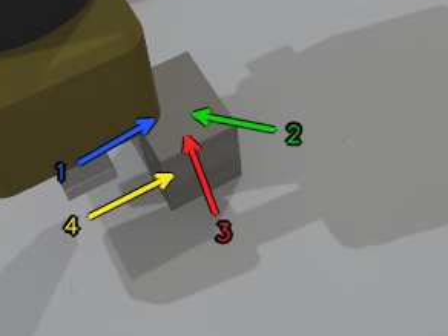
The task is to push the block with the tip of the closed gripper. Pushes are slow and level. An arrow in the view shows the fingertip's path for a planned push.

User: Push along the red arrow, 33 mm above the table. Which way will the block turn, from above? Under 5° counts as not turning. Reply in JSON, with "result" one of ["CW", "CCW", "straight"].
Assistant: {"result": "straight"}
